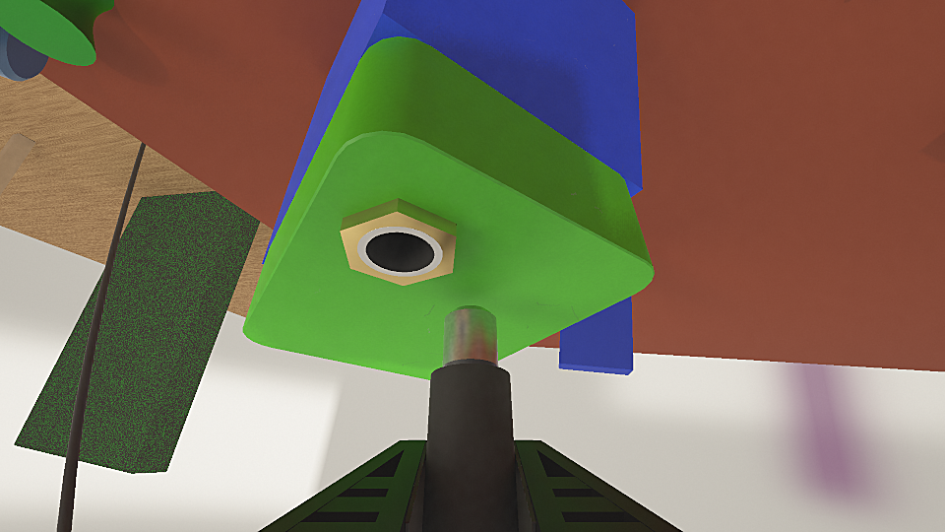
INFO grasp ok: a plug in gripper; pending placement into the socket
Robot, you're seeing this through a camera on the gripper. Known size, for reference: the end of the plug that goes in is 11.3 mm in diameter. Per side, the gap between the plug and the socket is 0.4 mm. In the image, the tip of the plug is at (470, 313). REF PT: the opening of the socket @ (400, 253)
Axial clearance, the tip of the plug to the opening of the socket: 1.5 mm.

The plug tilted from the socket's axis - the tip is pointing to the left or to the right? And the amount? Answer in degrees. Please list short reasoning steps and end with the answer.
Tip at (470, 313)
30 mm back along its center line: (470, 465)
If it were straight, that would be at (472, 465)
The difference has a component of 1.9 px to the left
At about 5.61 px/mm, that's 1.9 / 5.61 = 0.3 mm
Its rear end leans asin(0.3 / 30) = 1° that way, so its tip points to the right
So: Right, 1 deg

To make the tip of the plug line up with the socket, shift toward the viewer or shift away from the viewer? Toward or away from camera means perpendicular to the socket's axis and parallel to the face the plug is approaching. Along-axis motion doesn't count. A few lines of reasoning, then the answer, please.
Tip at (470, 313), socket at (400, 253)
Gap along the axis ≈ 1.5 mm
Pushed straight in, it lands at (470, 307)
Its miss has a component of 51.2 px away from the viewer
Scale that way ≈ 2.64 px/mm
Offset = 51.2 / 2.64 = 19.4 mm
So: Toward

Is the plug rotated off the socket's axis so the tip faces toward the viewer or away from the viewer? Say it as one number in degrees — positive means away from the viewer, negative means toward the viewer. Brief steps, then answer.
If it were straight, the plug would be seen about 62° from end-on
It's seen about 64° from end-on
Its rear end leans 64 - 62 = 2° away from the viewer, so its tip points toward the viewer
So: -2

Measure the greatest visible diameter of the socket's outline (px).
69 px

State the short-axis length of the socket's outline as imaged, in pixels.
40 px

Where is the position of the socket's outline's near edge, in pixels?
(398, 232)

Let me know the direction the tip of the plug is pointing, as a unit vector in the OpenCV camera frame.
[0.00, -0.84, 0.54]
